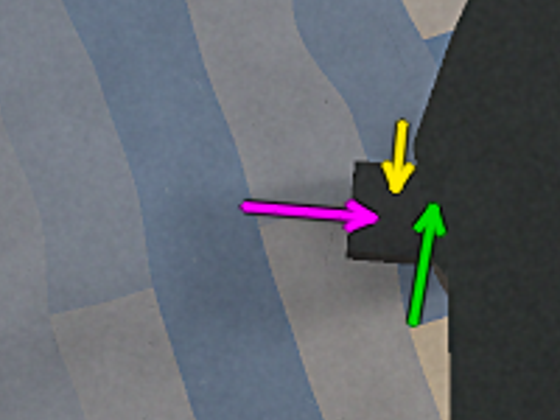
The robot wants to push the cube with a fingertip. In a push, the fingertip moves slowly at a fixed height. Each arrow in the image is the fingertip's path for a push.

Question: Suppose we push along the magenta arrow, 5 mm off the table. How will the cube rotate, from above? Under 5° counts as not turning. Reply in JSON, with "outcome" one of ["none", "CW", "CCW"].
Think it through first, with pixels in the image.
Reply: The push goes from (245, 206) to (372, 217).
In the image, it goes mostly right.
The center of mass is at (393, 215). Projected to the push's height, it's at (392, 219).
The push's line passes through the center of mass.
Pushing right, through the center of mass, slides it with almost no turn.
Answer: {"outcome": "none"}
